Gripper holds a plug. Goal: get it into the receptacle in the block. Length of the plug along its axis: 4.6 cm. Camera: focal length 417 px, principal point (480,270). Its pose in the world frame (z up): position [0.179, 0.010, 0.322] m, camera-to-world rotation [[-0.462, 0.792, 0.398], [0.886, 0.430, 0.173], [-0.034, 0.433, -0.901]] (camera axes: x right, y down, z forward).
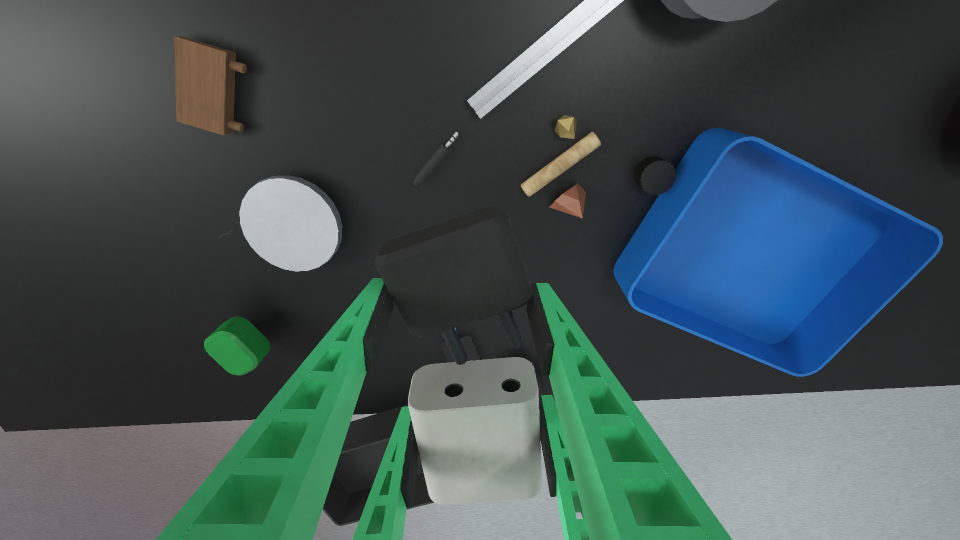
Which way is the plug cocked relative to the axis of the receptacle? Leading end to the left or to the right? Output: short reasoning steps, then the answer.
Leading end at (489,353)
30 mm back along its center line: (457,277)
If it were straight, that would be at (481,272)
The difference has a component of 24.1 px to the left
At about 3.37 px/mm, that's 24.1 / 3.37 = 7.2 mm
Its rear end leans asin(7.2 / 30) = 14° that way, so its leading end points to the right
So: right
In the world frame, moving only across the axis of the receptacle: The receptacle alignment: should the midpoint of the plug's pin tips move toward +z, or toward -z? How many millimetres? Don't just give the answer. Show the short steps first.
Move to the right ≈ -3.7 mm, along [-0.54, 0.83, -0.09]
Move away from the viewer ≈ -3.9 mm, along [0.03, -0.09, -1.00]
z: -3.7 × -0.09 + -3.9 × -1.0 = 4.2 mm
So: 4.2 mm +z
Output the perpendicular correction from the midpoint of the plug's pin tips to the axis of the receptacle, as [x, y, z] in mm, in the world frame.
[1.8, -2.7, 4.2]
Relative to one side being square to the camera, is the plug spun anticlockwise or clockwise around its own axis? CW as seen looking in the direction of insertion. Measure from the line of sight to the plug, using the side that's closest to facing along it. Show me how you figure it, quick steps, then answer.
Across its leading end, its midline runs from (456,362) to (523,343)
Square to the camera, that would run from (457,367) to (521,339)
So it's rolled about 12° clockwise
So: clockwise
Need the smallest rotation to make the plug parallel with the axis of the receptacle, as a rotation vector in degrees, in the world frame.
[1, -1, -14]
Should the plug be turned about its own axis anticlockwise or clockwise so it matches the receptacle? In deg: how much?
1° clockwise
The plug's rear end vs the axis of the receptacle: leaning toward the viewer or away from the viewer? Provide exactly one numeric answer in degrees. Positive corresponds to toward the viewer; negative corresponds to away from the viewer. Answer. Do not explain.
0
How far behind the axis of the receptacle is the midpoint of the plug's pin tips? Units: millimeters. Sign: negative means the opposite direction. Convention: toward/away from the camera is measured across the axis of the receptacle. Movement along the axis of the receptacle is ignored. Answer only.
+3.9
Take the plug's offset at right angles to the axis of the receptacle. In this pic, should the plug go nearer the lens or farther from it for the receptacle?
Nearer
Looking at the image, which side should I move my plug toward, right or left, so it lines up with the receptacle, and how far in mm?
Left, 3.7 mm
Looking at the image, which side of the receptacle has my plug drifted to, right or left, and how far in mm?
Right, 3.7 mm
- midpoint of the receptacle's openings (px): (482,387)
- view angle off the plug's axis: 53°
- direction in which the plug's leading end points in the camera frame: [0.33, 0.84, 0.44]
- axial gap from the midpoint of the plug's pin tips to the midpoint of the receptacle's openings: 10.7 mm
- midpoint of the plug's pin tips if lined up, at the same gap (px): (479,362)
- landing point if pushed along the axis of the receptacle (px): (492,378)
